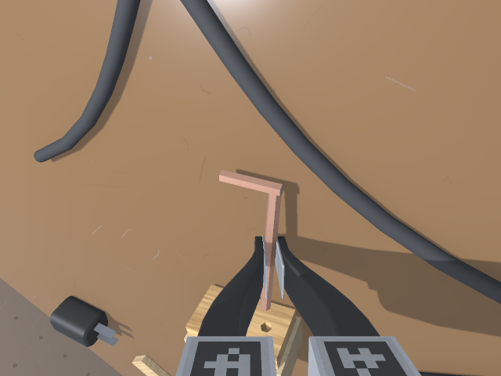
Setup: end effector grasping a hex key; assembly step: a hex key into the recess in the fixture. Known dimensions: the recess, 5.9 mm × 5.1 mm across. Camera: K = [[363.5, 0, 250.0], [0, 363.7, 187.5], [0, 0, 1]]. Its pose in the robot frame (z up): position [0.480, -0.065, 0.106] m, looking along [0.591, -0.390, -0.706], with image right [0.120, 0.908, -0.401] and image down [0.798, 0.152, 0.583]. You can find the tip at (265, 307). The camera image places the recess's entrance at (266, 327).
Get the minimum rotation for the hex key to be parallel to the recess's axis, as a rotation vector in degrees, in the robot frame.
[0, 9, 6]
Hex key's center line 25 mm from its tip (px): (268, 266)

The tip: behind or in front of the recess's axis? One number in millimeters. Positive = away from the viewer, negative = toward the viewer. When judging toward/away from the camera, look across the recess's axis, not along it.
-1.8

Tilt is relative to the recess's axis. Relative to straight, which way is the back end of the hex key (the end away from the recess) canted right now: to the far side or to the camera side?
Far side

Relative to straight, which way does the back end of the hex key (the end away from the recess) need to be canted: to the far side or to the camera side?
Camera side
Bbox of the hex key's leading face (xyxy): [260, 303, 270, 311]
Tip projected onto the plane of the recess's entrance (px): (268, 330)

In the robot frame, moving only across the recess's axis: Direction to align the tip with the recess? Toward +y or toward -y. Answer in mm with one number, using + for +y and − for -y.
-1.8

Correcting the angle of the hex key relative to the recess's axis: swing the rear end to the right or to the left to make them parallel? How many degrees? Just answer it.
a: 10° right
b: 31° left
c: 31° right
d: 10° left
d

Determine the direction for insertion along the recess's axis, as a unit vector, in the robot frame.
[1.00, 0.00, 0.00]
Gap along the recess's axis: 18.5 mm
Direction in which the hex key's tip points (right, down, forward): [-0.04, 0.86, 0.51]
